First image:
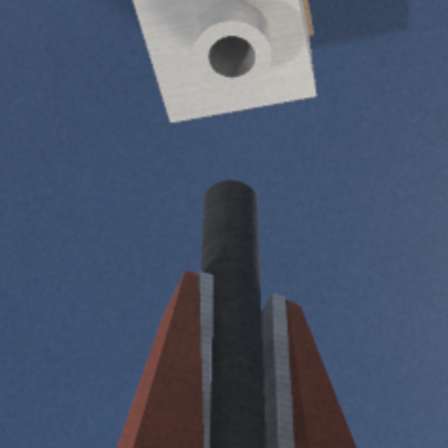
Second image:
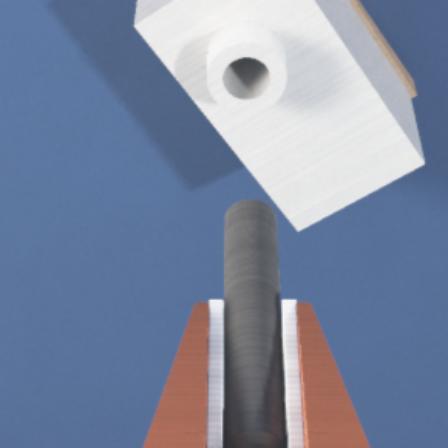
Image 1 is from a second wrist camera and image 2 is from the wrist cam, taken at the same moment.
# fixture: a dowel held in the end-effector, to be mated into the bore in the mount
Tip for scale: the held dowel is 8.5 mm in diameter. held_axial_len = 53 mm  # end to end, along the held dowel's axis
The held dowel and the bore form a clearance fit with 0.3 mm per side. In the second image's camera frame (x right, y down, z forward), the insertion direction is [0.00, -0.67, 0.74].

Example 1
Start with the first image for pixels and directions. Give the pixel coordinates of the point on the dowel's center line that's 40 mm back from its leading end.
(230,390)
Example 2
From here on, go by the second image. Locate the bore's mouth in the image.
(246,78)
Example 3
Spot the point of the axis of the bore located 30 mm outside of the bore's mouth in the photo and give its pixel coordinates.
(248,167)
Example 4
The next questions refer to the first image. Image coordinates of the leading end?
(230,197)
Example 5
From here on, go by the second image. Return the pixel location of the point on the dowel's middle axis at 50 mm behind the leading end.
(254,441)
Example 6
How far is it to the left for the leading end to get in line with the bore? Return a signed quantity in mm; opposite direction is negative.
0.2
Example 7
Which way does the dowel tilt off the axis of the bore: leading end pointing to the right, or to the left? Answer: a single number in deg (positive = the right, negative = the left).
0
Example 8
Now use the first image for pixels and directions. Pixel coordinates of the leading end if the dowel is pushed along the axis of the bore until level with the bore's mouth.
(230,56)
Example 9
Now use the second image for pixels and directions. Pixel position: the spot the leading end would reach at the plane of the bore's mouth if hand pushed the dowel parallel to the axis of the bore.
(247,78)
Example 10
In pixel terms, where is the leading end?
(250,216)
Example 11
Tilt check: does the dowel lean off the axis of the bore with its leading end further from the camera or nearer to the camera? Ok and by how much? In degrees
0°
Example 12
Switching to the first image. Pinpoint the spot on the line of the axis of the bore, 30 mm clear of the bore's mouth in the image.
(231,145)
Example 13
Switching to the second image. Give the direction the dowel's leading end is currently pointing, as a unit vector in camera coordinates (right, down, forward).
[0.00, -0.67, 0.74]
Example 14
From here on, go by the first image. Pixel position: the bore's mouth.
(231,57)
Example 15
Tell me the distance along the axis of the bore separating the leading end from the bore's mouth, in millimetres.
44.5 mm
